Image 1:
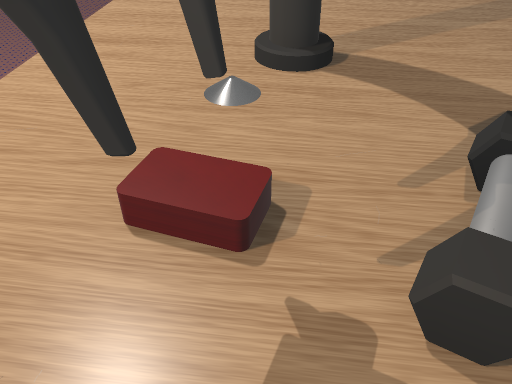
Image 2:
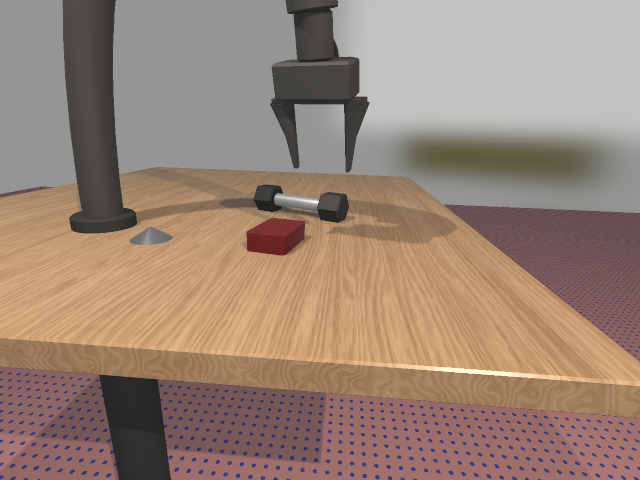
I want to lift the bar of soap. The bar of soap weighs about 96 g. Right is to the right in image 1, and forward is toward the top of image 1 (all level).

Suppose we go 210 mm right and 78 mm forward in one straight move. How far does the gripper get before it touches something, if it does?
All the way
